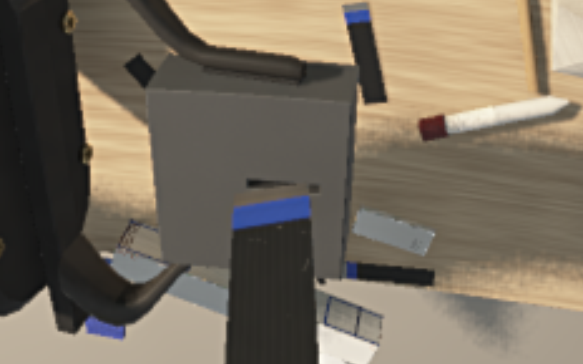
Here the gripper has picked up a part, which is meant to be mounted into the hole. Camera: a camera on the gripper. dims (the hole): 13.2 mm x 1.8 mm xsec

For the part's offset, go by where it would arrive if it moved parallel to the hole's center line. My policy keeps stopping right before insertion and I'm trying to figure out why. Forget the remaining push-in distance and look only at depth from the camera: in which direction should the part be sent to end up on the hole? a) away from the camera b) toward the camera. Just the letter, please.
a
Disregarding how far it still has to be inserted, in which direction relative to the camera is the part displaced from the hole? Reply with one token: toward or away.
toward
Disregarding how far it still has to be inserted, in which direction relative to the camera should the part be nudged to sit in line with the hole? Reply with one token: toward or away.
away
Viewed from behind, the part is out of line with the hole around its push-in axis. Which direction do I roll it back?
Clockwise
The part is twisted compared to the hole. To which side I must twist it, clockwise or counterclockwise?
Clockwise
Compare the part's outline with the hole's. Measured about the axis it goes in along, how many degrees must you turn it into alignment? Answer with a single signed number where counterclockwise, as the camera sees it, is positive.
-11 degrees
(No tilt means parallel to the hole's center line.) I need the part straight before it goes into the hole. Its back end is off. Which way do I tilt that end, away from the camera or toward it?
Away from the camera.
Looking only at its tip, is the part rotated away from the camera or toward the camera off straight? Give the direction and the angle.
Away from the camera, 2°
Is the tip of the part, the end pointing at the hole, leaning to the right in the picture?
No
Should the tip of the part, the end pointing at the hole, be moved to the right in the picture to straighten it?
Yes
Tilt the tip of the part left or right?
Right
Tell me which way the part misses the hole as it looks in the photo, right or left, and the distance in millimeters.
Left, 1.9 millimeters
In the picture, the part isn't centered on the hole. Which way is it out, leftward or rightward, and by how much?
Leftward, 1.9 mm
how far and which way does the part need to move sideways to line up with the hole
1.9 mm right
